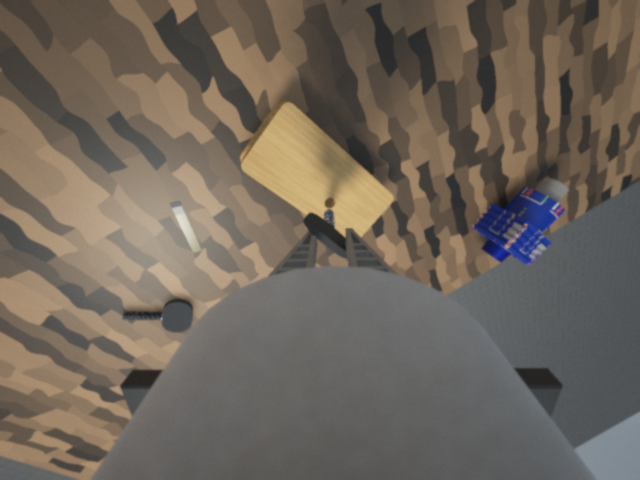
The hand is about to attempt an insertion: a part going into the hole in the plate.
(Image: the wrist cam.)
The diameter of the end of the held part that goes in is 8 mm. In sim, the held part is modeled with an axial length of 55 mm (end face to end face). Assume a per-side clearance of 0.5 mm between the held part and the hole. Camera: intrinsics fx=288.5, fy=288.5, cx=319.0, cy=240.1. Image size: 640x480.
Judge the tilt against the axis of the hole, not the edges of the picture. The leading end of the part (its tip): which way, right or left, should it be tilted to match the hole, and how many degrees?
Left, 17°

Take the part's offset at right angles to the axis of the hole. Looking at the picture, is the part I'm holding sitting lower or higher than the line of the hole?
lower

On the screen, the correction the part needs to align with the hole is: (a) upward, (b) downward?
(a) upward

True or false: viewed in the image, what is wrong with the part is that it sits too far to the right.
False

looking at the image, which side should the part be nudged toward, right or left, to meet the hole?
right

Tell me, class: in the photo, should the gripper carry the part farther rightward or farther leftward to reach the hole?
It should carry it farther rightward.

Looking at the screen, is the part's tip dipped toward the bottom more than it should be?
Yes
